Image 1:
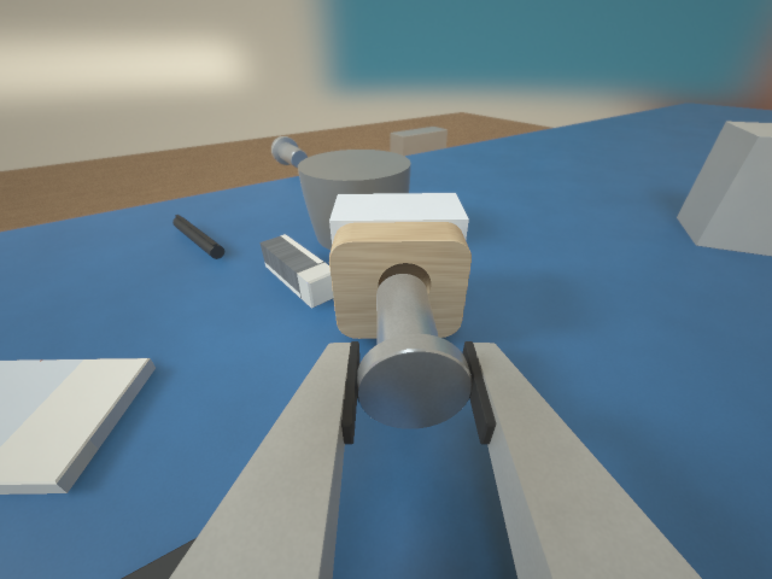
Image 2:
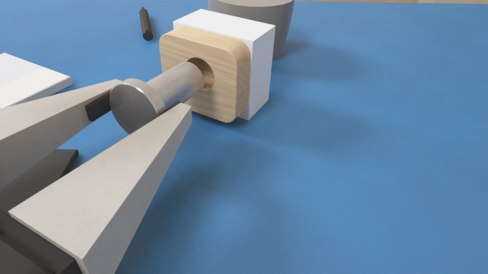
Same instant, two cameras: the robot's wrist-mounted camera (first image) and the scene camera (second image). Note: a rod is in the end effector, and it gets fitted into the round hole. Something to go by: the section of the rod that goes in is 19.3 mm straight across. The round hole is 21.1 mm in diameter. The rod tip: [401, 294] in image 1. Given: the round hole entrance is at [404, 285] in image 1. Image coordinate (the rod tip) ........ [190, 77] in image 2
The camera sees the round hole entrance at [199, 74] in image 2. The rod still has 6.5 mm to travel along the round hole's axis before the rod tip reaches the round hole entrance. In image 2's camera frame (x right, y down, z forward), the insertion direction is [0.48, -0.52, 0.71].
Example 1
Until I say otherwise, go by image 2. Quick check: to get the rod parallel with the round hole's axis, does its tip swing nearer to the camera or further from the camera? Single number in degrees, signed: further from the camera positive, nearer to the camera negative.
-3.1
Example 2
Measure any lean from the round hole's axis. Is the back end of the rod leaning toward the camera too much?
Yes
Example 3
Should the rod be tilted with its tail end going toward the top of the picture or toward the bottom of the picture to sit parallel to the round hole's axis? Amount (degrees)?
1.1° down
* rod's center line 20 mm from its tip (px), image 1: [406, 327]
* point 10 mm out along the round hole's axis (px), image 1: [406, 301]
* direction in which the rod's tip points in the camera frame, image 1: [-0.03, -0.54, 0.84]
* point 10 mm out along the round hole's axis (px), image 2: [189, 81]
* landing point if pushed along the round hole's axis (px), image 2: [197, 72]
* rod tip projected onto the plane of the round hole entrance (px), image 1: [401, 284]
